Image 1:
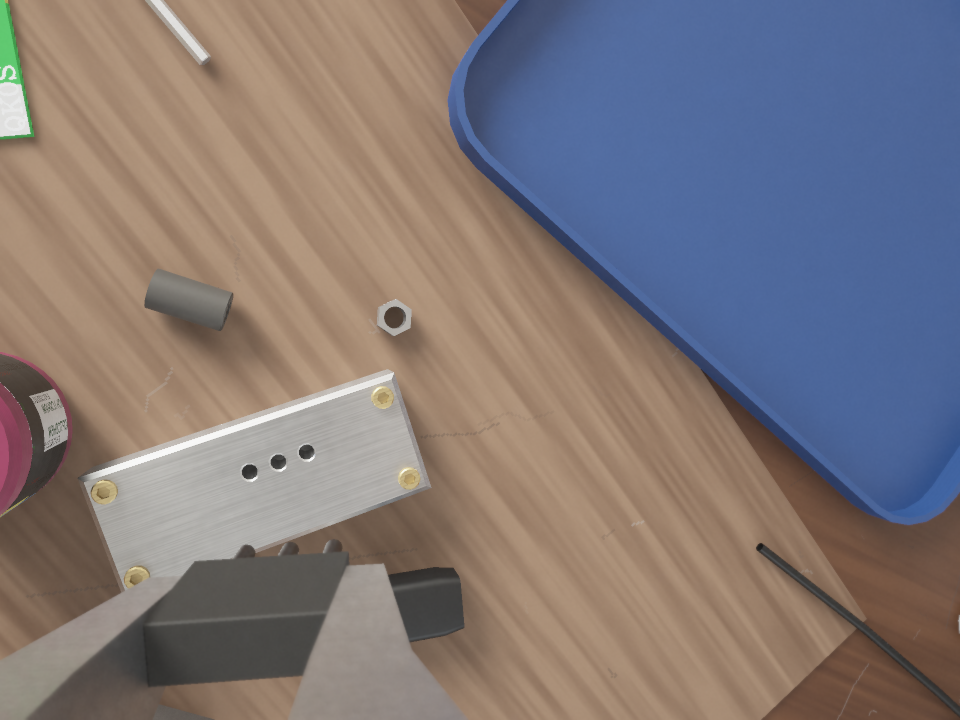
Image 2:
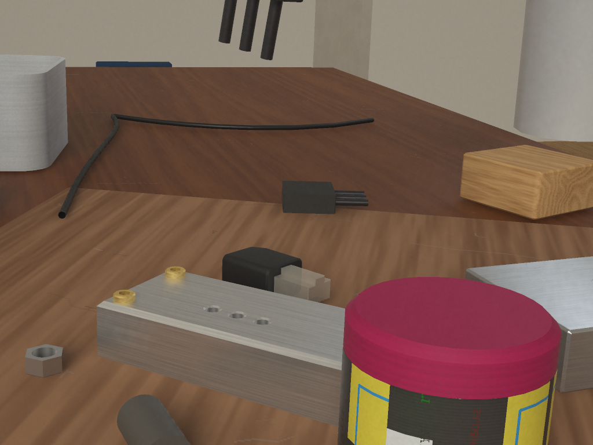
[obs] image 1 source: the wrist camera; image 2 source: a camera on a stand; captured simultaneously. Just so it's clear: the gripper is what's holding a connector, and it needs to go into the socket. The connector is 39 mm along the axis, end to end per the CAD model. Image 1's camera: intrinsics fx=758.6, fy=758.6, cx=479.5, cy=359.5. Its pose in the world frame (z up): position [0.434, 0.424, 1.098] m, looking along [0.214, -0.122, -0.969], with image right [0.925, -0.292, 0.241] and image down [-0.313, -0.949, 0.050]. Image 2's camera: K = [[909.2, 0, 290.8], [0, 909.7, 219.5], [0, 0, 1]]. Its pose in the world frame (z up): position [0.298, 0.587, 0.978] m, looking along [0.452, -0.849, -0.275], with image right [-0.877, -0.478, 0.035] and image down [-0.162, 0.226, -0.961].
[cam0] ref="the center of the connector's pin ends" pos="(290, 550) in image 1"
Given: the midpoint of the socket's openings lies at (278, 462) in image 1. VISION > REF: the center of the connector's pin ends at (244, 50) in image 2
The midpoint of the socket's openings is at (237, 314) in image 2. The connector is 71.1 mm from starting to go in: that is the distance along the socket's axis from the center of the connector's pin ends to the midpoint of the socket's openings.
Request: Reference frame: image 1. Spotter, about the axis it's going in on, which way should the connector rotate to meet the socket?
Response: Counterclockwise

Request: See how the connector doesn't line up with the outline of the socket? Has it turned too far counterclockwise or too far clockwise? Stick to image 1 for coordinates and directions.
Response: clockwise

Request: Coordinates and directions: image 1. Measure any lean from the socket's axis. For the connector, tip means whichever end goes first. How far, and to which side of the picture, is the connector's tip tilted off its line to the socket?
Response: 10° to the right

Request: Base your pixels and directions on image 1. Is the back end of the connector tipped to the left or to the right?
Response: left

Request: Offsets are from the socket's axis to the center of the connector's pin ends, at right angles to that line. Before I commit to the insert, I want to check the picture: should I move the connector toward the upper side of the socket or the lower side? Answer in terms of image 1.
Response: Move it toward the upper side in the picture.

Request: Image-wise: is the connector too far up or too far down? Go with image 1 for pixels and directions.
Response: Too far down

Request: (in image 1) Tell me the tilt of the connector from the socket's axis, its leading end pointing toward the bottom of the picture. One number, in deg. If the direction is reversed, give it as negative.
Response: -3

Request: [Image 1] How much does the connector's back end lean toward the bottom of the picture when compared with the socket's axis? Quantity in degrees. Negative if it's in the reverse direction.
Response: 3
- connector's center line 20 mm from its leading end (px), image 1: (268, 593)
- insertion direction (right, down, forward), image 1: [-0.24, -0.05, 0.97]
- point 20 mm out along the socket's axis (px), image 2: (238, 245)
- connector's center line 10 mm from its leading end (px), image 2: (251, 11)
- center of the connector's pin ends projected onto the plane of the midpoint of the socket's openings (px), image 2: (239, 308)
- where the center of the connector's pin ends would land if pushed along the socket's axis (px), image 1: (290, 474)

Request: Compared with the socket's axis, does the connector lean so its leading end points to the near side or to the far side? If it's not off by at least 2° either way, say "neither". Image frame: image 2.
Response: far side

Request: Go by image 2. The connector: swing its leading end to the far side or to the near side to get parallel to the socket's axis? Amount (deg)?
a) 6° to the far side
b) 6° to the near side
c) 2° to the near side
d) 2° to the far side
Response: b

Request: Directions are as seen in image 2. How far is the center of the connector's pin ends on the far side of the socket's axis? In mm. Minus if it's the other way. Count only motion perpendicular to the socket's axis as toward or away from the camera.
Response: 5

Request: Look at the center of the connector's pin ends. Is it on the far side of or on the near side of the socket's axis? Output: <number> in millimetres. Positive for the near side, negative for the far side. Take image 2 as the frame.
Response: -5
